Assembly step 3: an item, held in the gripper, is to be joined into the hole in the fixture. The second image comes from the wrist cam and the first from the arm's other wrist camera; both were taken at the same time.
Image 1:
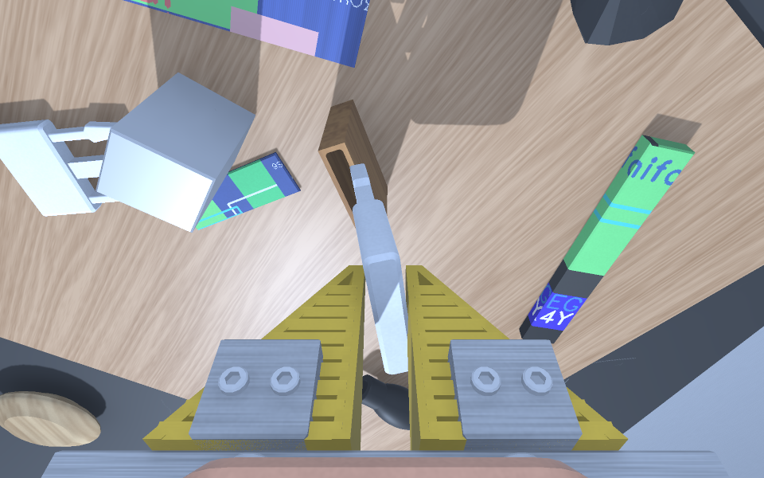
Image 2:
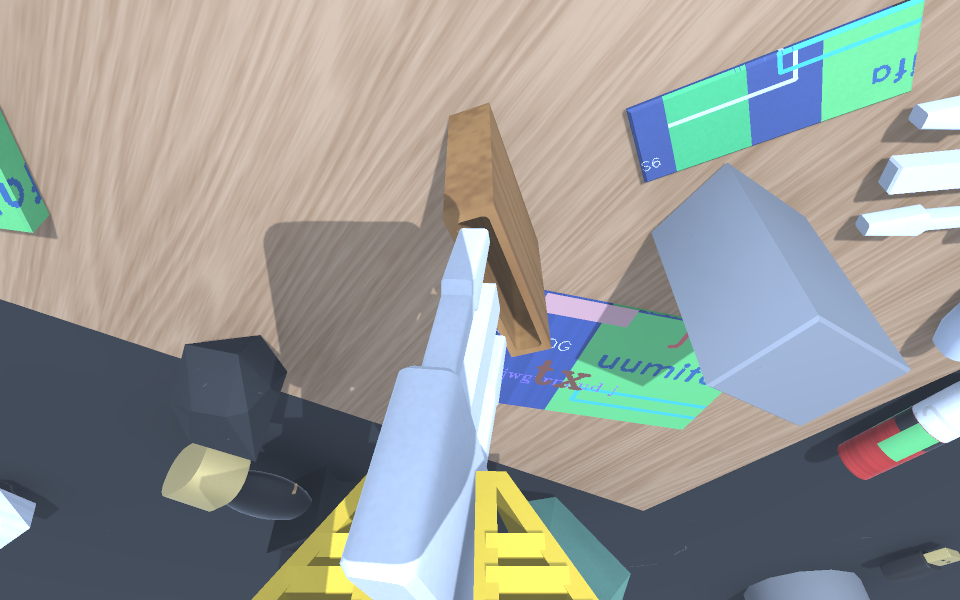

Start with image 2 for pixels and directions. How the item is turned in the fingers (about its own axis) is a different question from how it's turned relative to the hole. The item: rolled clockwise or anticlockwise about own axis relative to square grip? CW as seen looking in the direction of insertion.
Anticlockwise
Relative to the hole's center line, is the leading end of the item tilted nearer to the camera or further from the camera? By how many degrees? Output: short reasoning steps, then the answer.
If it were straight, the item would be seen about 46° from end-on
It's seen about 50° from end-on
Its rear end leans 50 - 46 = 4° further from the camera, so its leading end points nearer to the camera
Answer: 4° nearer
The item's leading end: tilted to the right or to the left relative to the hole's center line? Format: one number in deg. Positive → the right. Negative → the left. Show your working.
Leading end at (485, 294)
30 mm back along its center line: (451, 458)
If it were straight, that would be at (489, 454)
The difference has a component of 38.8 px to the left
At about 7.4 px/mm, that's 38.8 / 7.4 = 5.2 mm
Its rear end leans asin(5.2 / 30) = 10° that way, so its leading end points to the right
Answer: 10
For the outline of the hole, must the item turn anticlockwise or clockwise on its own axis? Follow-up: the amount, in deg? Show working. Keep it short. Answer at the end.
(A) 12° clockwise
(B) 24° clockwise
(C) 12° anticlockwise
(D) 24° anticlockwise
Across its leading end, its midline runs from (472, 293) to (498, 294)
Matched to the hole, that would run from (473, 295) to (497, 292)
So it's rolled about 12° clockwise
Answer: C
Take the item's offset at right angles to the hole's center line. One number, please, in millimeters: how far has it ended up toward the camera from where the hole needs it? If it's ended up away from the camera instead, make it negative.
+2.1 mm
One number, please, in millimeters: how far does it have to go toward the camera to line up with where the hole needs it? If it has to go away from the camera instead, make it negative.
-2.1 mm
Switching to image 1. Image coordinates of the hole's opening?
(354, 198)
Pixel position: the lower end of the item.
(365, 207)
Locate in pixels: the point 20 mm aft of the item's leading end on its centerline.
(373, 244)
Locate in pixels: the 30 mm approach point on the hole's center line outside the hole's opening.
(346, 262)
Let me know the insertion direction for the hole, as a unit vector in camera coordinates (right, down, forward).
[0.01, -0.63, 0.78]
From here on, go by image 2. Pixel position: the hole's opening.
(503, 292)
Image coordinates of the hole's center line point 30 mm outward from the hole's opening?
(512, 445)
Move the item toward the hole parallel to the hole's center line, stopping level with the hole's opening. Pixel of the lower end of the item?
(485, 284)
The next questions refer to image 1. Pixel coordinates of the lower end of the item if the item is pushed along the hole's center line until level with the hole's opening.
(365, 203)
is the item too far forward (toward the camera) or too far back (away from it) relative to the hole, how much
too far back, 1.5 mm
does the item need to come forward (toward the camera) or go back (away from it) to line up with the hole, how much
forward, 1.5 mm
